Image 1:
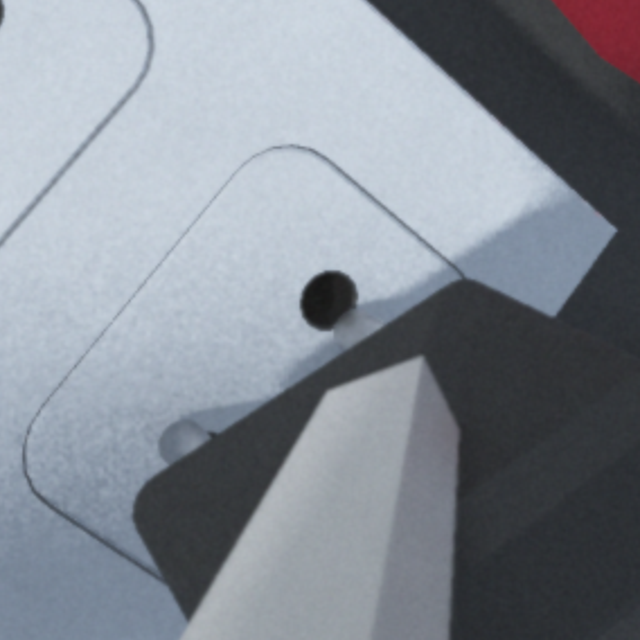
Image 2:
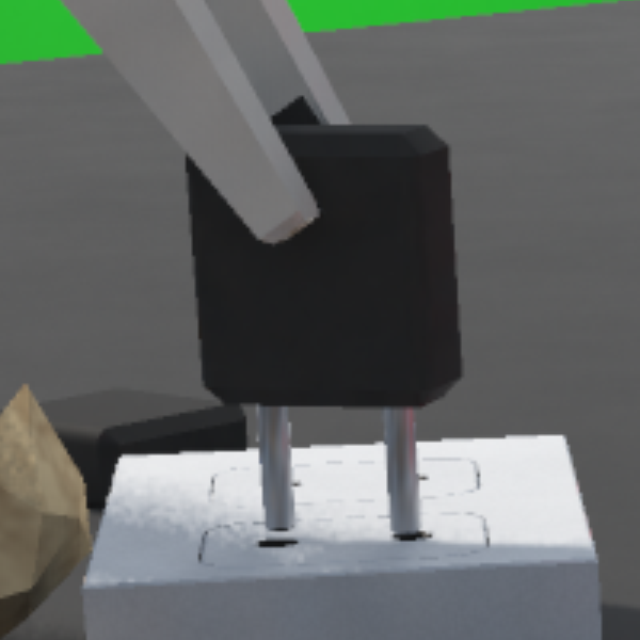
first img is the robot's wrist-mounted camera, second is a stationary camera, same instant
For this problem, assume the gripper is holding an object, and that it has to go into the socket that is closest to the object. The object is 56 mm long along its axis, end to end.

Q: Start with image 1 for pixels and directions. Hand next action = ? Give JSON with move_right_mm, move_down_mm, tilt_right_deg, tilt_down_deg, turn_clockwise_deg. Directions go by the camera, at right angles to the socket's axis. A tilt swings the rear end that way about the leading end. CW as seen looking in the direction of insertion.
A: {"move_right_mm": 0.2, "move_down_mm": 0.0, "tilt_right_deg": 0, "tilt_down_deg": 0, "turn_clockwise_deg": -22}
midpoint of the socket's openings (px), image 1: [267, 380]
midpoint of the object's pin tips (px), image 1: [268, 383]
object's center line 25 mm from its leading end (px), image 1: [361, 461]
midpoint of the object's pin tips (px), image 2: [343, 530]
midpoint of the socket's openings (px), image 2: [344, 539]
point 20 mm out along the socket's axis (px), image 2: [335, 399]
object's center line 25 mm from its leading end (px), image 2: [331, 354]
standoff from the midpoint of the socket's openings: 1.2 mm
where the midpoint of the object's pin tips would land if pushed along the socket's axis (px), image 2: [343, 539]
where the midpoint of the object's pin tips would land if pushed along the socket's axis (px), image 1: [265, 380]
